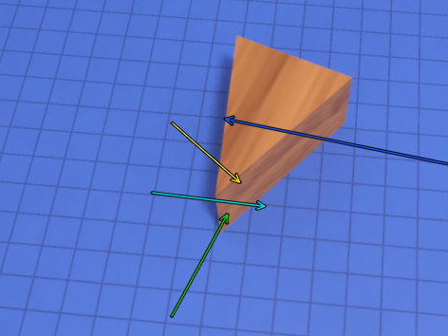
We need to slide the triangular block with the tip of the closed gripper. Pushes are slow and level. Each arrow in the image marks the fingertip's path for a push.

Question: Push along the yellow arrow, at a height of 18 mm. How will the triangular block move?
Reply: It slides, and turns counterclockwise by about 20° (seen from above).
